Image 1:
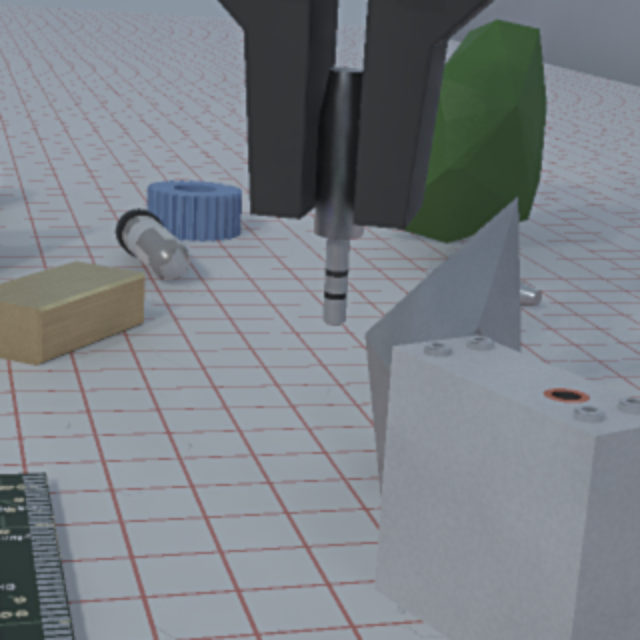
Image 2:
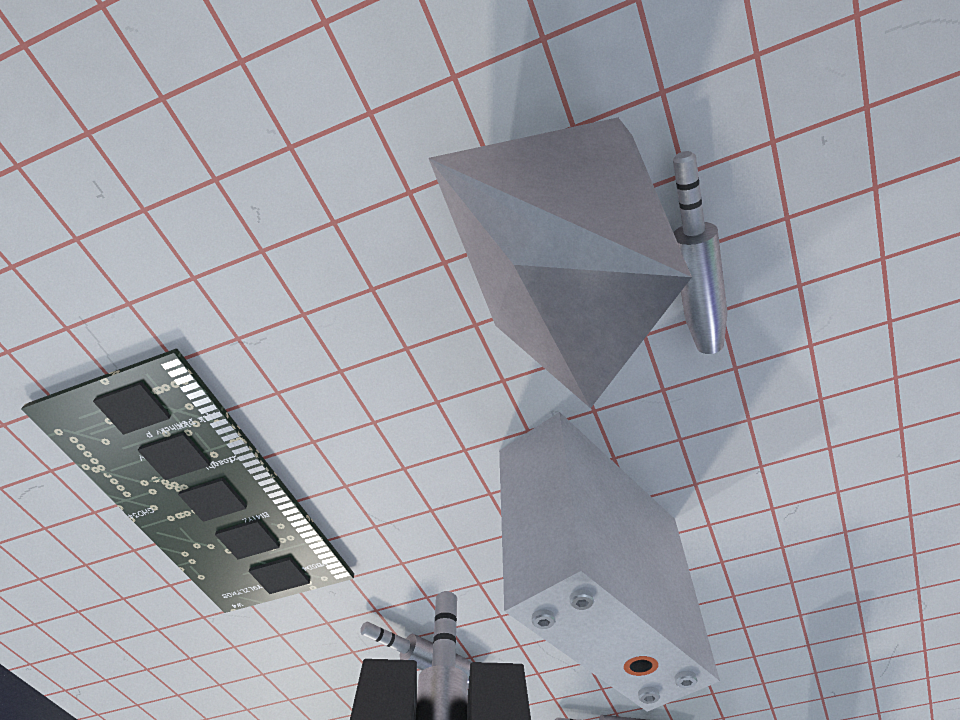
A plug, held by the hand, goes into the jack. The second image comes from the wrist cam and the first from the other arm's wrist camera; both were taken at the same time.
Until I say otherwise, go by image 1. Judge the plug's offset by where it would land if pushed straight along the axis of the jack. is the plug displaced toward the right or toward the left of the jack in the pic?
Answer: toward the left
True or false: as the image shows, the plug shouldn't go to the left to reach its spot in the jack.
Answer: True
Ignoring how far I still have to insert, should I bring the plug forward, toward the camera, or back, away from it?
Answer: I should bring it forward.
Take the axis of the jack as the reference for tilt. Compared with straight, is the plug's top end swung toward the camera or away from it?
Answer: The top end is swung toward the camera.
